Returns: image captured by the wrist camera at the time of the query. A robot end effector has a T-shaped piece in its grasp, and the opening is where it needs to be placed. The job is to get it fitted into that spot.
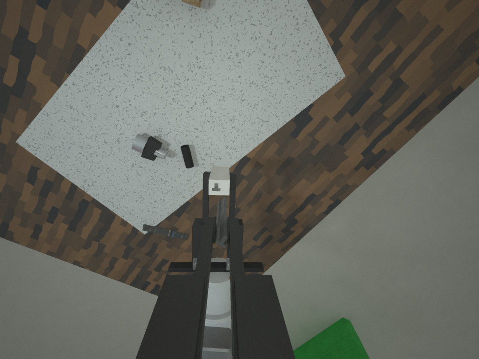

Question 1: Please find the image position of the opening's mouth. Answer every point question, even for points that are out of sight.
(216, 187)

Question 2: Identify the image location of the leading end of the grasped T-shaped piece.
(223, 200)

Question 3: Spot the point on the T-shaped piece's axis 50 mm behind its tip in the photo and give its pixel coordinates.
(222, 229)

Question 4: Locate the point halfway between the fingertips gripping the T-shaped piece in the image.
(221, 222)

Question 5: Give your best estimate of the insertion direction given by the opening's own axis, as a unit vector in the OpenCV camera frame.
[-0.06, -0.30, 0.95]

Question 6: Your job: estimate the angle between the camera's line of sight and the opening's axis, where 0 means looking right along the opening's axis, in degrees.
21°

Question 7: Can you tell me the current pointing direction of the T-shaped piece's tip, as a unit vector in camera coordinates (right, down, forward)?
[-0.06, -0.30, 0.95]

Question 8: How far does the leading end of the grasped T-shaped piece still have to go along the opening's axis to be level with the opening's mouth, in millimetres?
Can't tell exactly at this size: probably 18 to 41 mm. A closer look would help.

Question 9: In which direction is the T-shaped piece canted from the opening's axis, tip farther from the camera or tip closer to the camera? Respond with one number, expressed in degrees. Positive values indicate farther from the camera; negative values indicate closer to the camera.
0

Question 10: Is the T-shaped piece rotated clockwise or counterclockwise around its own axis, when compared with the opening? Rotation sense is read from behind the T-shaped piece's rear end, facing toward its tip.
clockwise

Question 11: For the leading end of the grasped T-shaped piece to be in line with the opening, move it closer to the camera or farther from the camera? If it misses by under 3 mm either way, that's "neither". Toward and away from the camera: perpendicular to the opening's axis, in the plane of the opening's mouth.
closer
